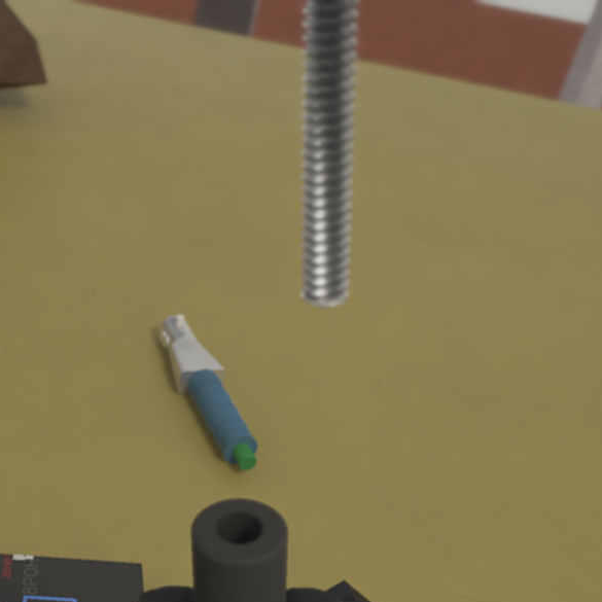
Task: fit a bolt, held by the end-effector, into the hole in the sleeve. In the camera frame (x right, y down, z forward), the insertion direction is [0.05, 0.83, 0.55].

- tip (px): (324, 298)
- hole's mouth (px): (239, 527)
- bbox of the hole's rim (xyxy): [215, 511, 262, 544]
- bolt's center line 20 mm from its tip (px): (329, 55)
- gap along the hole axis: 28.4 mm
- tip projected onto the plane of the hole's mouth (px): (312, 547)
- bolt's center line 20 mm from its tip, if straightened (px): (336, 59)

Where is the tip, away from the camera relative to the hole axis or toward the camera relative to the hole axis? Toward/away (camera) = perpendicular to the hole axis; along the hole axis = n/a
toward

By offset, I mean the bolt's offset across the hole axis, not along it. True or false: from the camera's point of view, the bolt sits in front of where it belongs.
True

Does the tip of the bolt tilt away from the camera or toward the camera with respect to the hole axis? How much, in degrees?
toward, 3°
